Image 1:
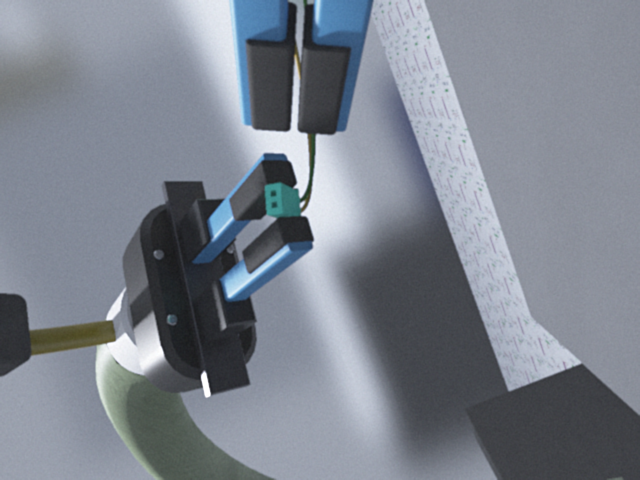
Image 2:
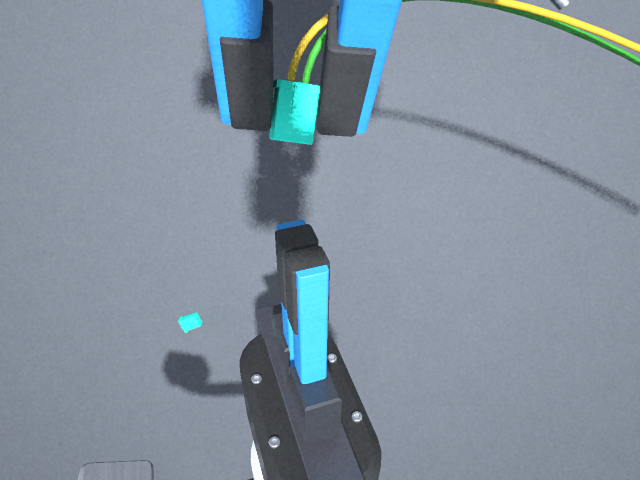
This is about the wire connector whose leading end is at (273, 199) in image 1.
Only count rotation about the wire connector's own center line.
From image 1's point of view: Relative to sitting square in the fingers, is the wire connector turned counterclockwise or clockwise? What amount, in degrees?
clockwise, 13.0°
